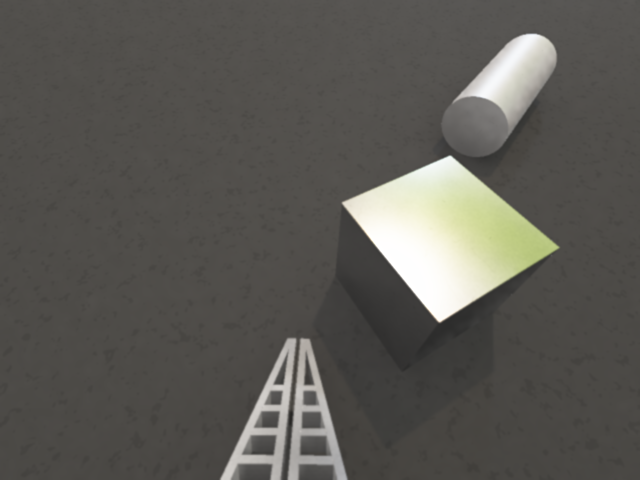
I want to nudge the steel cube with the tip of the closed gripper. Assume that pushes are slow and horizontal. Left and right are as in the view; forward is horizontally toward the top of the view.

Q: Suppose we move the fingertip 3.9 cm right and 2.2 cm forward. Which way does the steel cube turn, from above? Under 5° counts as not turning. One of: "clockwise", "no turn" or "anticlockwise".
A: no turn
